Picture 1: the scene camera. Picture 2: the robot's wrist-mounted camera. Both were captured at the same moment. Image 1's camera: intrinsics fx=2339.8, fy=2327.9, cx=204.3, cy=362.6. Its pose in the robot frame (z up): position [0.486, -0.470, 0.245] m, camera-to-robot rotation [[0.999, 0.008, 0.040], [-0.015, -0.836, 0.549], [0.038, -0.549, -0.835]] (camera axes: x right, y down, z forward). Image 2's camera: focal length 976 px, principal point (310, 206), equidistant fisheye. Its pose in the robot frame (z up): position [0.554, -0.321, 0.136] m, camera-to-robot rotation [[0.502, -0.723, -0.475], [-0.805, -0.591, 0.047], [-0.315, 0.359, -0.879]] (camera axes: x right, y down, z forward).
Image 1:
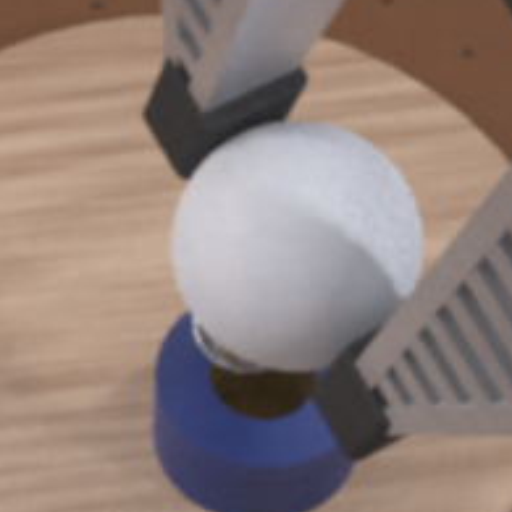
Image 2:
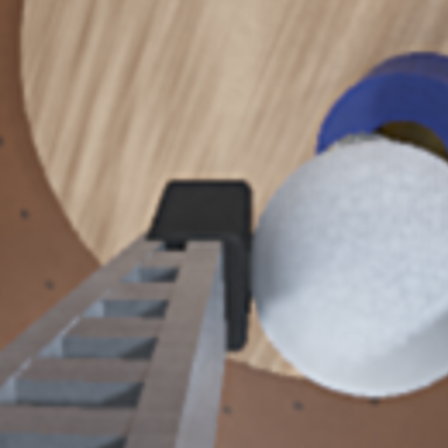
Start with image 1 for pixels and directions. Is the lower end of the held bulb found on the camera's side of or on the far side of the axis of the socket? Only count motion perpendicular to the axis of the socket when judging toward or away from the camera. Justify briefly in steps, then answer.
Image 1: leading end at (241, 325), socket at (262, 374)
Image 2: leading end at (362, 174), socket at (405, 165)
Let g be the gap along the axis, d the offset away from image 1's camera, and s the offset to the right in image 1
s ≈ -3.0 mm
In image 1 it looks 5.4 mm out along the axis: 0.55 g + 0.84 d + 0.01 s = 5.4
In image 2 it looks -3.8 mm across the axis (right is positive): -0.99 d + 0.12 s = -3.8
Solving: g = 4.6 mm, d = 3.5 mm
Answer: far side

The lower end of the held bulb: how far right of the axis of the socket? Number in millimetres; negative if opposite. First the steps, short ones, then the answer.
Leading end at (241, 325), socket at (262, 374)
Gap along the axis ≈ 4.6 mm
Pushed straight in, it lands at (239, 347)
Its miss has a component of 25.7 px left
Scale that way ≈ 8.57 px/mm
Offset = 25.7 / 8.57 = 3.0 mm
Answer: -3.0

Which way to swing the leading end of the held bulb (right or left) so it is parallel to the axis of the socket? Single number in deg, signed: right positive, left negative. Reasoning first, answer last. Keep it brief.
Leading end at (241, 325)
30 mm back along its center line: (302, 237)
If it were straight, that would be at (256, 165)
The difference has a component of 53.6 px right
At about 9.61 px/mm, that's 53.6 / 9.61 = 5.6 mm
Its tail end leans asin(5.6 / 30) = 11° that way, so its leading end points left
Answer: 11

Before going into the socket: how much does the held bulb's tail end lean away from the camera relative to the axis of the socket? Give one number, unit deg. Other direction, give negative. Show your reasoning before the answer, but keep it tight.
Leading end at (241, 325)
30 mm back along its center line: (302, 237)
If it were straight, that would be at (256, 165)
The difference has a component of 58.0 px towards the camera
At about 7.6 px/mm, that's 58.0 / 7.6 = 7.6 mm
Its tail end leans asin(7.6 / 30) = 15° that way, so its leading end points away from the camera
Answer: -15
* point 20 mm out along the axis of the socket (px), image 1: (273, 275)
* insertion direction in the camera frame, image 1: [-0.04, 0.55, 0.84]
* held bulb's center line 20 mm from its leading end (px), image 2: (371, 239)
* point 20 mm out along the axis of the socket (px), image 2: (365, 221)
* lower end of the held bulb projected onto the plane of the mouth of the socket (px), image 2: (371, 163)
